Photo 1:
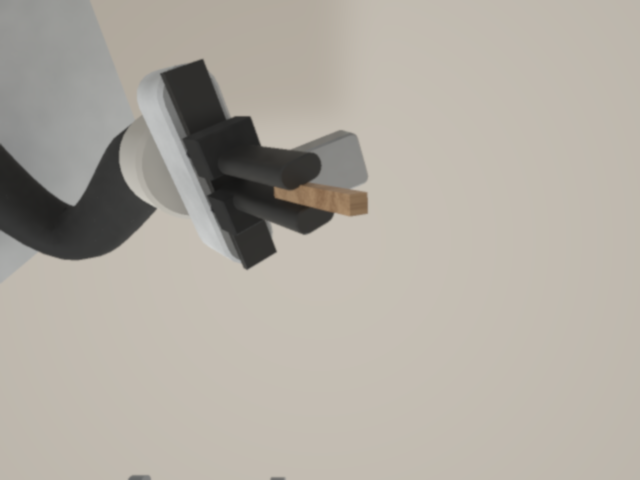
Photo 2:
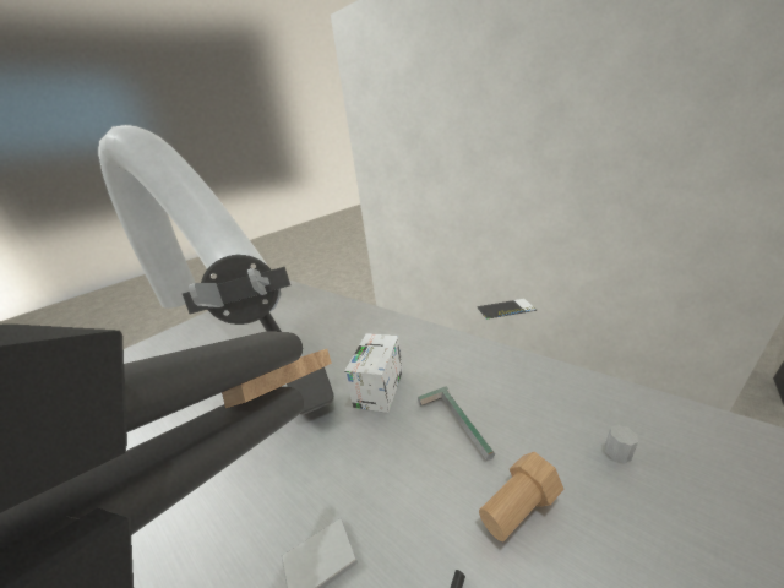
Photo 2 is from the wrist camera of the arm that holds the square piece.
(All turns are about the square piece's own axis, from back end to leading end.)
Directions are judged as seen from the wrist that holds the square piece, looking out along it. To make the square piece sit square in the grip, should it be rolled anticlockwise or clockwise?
clockwise
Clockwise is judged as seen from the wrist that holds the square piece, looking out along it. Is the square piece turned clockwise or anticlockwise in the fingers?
anticlockwise
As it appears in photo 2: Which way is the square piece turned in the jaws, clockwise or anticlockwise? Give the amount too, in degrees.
anticlockwise, 19°
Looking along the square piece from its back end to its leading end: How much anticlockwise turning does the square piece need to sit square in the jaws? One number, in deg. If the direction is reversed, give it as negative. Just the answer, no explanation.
-19
